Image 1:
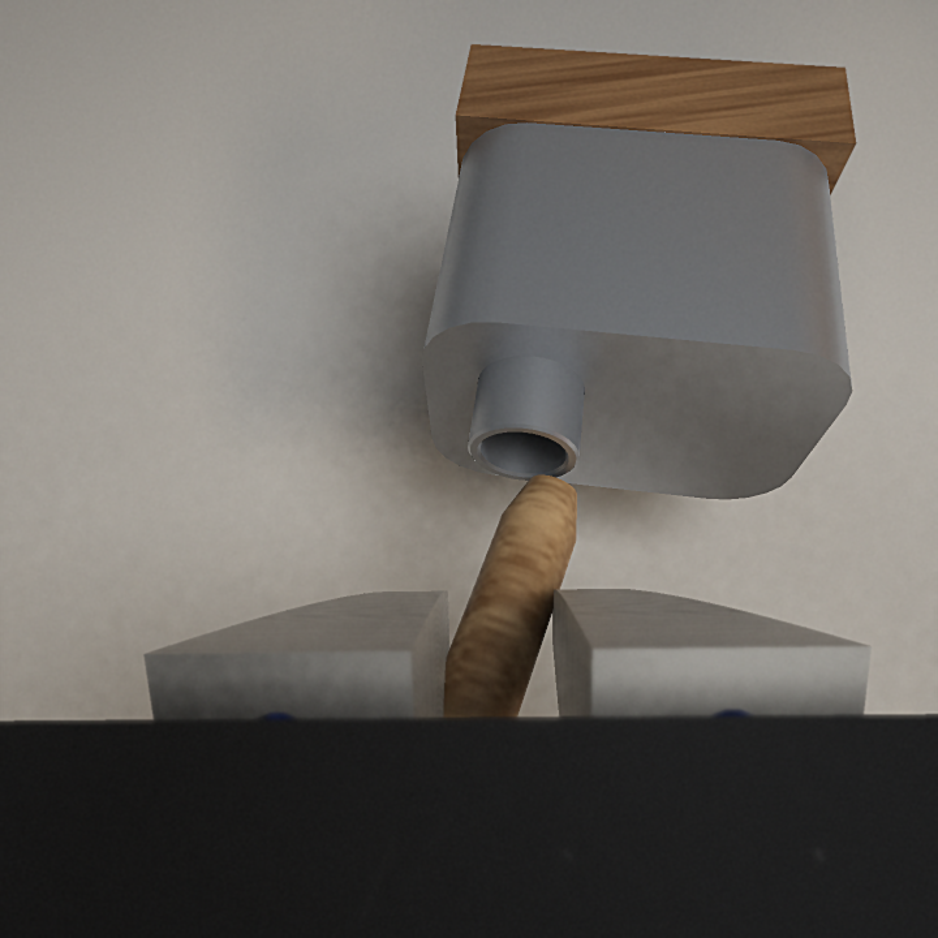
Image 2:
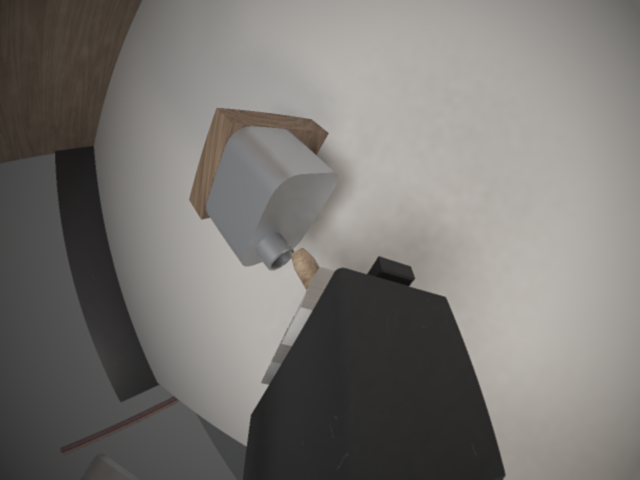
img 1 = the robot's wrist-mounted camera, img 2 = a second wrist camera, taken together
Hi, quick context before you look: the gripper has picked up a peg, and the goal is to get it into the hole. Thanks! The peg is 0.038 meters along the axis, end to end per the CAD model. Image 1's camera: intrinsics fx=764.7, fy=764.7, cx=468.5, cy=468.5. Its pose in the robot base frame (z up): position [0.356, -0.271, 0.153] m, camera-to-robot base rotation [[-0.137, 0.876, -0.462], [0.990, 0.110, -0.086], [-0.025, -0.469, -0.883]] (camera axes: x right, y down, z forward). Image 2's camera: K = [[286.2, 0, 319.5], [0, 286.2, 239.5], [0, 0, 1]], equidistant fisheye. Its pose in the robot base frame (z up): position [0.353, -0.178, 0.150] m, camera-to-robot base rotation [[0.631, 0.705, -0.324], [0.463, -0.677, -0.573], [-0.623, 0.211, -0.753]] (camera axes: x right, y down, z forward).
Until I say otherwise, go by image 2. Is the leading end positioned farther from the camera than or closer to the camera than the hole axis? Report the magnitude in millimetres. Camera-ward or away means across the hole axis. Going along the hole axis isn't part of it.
Farther, 2 mm
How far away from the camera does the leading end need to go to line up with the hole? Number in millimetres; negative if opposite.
-2
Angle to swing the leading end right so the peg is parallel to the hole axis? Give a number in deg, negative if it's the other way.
-9.3
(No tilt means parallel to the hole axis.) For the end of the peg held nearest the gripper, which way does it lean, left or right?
left
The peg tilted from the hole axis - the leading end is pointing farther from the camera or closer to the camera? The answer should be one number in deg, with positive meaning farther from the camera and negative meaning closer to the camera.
-8.6
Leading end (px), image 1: (552, 488)
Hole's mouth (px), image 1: (522, 455)
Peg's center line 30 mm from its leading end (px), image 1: (484, 679)
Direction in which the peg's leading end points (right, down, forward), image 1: [0.35, -0.83, 0.44]
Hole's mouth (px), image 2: (281, 260)
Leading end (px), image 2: (297, 251)
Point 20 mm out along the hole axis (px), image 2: (306, 291)
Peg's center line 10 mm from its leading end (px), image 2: (307, 269)
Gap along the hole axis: 1 mm
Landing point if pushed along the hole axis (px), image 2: (296, 250)
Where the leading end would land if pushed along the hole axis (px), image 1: (553, 483)
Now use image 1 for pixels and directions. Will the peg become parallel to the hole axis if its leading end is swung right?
No
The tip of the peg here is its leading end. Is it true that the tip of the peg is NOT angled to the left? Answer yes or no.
yes
